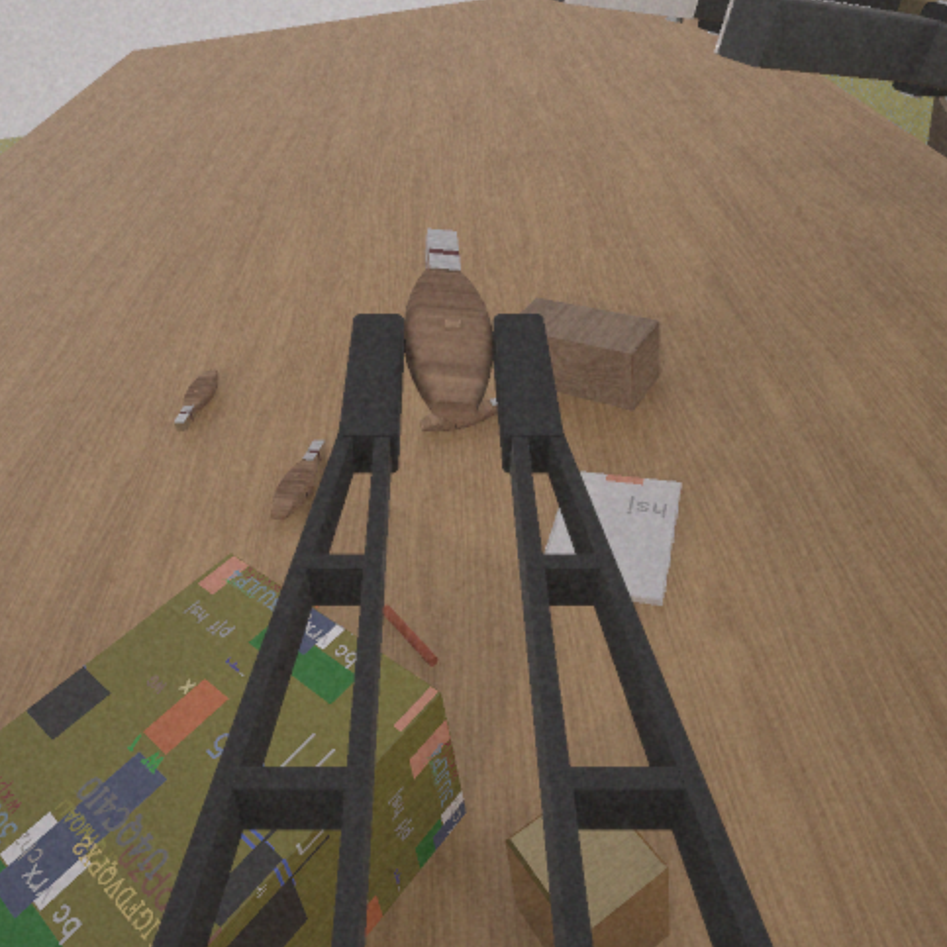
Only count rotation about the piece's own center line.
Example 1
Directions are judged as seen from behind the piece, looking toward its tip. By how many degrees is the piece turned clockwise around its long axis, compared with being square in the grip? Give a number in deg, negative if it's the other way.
7
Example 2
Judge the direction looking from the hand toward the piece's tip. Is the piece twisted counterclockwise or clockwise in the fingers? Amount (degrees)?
clockwise, 7 deg
